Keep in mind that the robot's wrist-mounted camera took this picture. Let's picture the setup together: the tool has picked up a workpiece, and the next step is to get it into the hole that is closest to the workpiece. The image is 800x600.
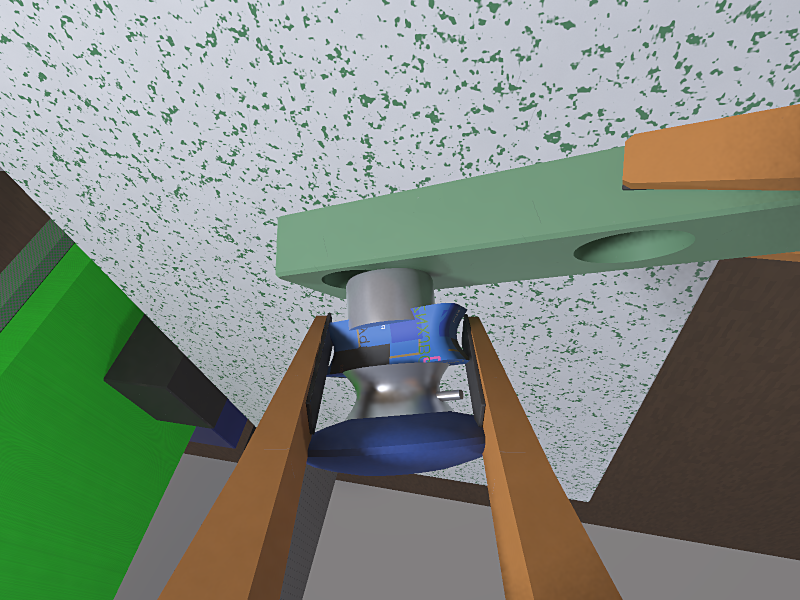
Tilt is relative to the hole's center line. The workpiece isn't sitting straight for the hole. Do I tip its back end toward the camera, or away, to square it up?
Away

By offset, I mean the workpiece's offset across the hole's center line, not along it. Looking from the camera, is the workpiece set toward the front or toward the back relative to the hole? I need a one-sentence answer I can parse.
It is set toward the front.

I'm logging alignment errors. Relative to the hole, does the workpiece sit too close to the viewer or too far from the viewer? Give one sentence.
It sits too close to the viewer.

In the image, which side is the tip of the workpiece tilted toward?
Left

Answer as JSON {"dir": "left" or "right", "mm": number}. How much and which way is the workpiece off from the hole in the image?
{"dir": "right", "mm": 7.2}

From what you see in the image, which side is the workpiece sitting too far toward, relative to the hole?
The right
